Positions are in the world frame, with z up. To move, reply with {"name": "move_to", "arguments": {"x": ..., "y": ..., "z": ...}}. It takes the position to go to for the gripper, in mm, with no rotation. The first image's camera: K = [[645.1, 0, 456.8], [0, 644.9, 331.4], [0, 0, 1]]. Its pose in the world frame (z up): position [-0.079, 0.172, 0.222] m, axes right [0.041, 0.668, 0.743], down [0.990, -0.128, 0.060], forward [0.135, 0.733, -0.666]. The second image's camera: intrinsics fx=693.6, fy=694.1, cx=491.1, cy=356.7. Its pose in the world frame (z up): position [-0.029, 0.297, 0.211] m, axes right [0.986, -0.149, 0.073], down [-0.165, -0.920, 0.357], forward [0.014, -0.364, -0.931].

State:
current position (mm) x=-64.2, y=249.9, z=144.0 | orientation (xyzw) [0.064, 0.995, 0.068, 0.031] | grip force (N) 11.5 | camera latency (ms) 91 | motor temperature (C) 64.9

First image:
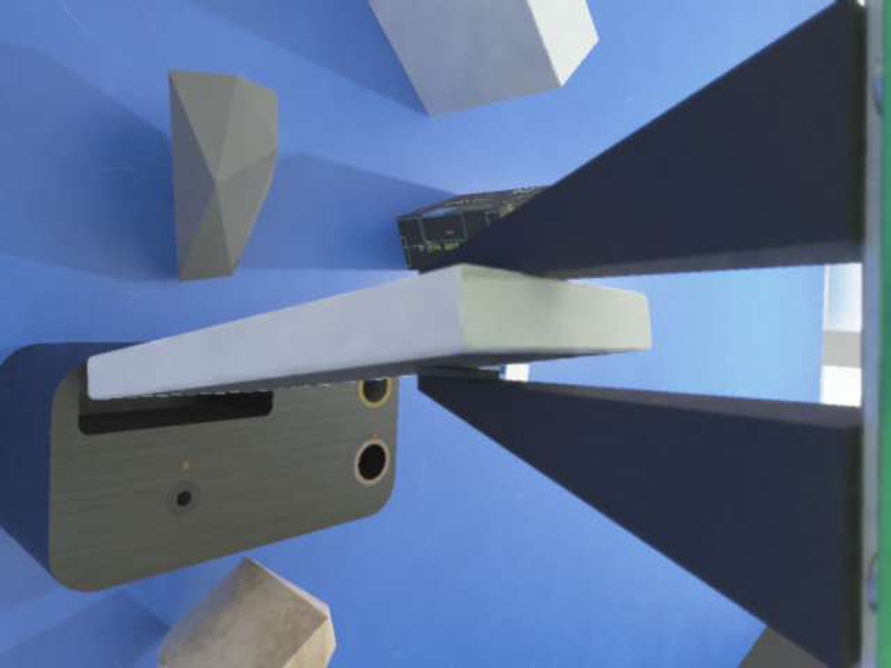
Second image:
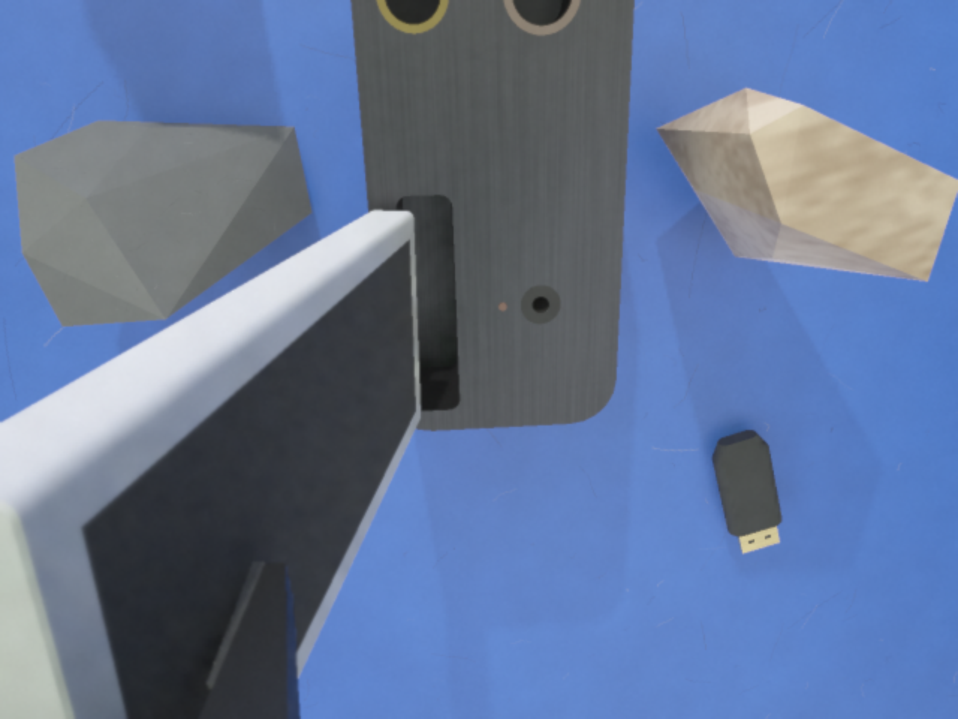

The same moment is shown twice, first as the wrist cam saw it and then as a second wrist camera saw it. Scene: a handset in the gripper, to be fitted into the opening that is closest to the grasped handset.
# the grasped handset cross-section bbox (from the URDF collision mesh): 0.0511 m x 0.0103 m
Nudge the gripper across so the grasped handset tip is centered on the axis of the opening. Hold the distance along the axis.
{"name": "move_to", "arguments": {"x": -56.3, "y": 250.0, "z": 144.0}}
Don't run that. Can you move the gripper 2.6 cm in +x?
{"name": "move_to", "arguments": {"x": -38.2, "y": 249.9, "z": 144.0}}
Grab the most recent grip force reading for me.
11.5 N
